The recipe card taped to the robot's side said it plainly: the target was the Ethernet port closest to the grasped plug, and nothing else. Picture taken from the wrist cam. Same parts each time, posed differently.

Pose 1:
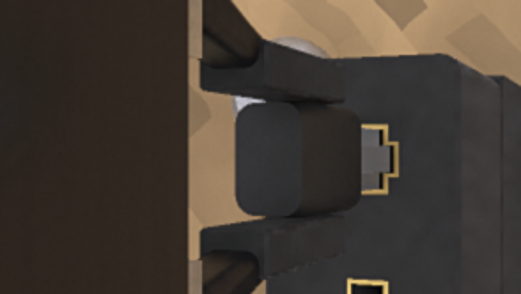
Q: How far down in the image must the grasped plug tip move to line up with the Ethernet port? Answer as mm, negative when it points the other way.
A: 0.0
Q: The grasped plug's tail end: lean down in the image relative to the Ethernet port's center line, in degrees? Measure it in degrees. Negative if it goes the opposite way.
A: 0
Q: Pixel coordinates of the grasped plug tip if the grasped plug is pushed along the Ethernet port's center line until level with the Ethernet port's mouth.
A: (367, 159)
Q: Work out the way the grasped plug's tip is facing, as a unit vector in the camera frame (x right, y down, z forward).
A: [0.30, 0.00, 0.95]
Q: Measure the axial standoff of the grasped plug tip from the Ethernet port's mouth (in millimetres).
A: 1.9

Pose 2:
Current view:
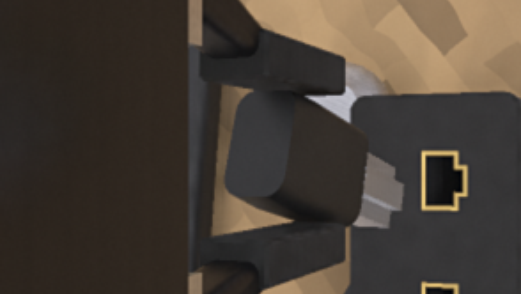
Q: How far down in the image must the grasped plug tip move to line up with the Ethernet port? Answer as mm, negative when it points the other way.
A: -1.9
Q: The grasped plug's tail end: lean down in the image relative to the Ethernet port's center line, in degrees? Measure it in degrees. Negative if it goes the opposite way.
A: -17
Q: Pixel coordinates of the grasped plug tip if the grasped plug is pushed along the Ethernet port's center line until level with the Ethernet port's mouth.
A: (423, 190)
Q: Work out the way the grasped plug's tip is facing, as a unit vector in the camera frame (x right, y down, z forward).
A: [0.42, 0.27, 0.87]
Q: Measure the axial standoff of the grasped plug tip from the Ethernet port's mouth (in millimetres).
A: 30.0

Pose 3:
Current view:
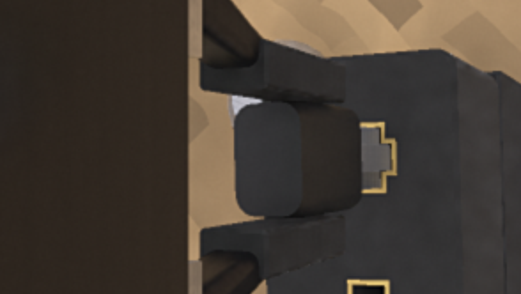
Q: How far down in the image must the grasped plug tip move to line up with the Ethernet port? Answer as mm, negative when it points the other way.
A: -0.1
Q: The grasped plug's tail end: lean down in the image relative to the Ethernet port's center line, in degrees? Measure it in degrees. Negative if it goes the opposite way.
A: 0
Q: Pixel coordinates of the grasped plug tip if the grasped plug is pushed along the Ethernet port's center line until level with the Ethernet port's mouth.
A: (365, 158)
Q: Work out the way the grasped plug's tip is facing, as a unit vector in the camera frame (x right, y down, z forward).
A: [0.31, -0.01, 0.95]
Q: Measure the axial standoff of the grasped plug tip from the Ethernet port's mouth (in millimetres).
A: 0.2

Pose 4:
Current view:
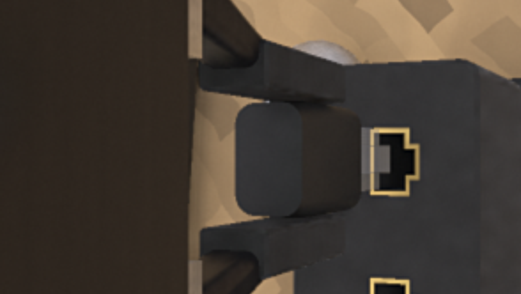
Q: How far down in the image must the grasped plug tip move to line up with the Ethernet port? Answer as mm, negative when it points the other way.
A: +0.6
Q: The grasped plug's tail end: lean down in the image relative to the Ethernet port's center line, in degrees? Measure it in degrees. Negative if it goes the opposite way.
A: 0
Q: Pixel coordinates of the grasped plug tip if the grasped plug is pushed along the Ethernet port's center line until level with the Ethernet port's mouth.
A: (378, 159)
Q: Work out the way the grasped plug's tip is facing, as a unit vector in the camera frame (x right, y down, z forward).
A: [0.30, 0.00, 0.95]
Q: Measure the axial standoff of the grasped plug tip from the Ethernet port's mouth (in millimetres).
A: 7.3

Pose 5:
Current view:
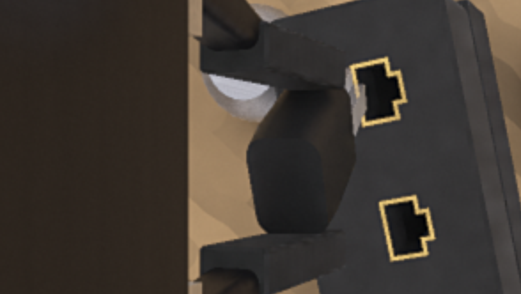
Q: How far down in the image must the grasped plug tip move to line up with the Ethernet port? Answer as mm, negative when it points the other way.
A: -0.1
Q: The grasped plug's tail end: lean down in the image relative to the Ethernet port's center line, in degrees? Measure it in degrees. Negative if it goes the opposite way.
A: +20
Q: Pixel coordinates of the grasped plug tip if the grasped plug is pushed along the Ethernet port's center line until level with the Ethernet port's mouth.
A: (363, 93)
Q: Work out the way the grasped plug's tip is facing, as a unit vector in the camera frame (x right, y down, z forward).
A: [0.09, -0.45, 0.89]
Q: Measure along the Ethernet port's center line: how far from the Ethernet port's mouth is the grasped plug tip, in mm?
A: Unclear from nearly end-on: probably 12 to 28 mm. A look from the side would settle it.
